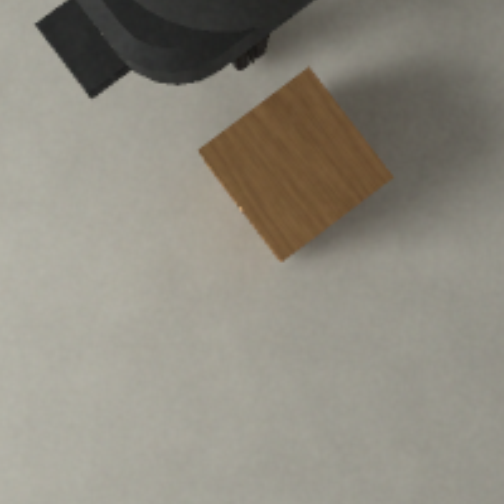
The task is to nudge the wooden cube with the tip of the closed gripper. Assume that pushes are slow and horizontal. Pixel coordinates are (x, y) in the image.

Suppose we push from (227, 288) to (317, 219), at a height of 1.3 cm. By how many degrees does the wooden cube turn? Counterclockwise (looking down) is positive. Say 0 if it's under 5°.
37
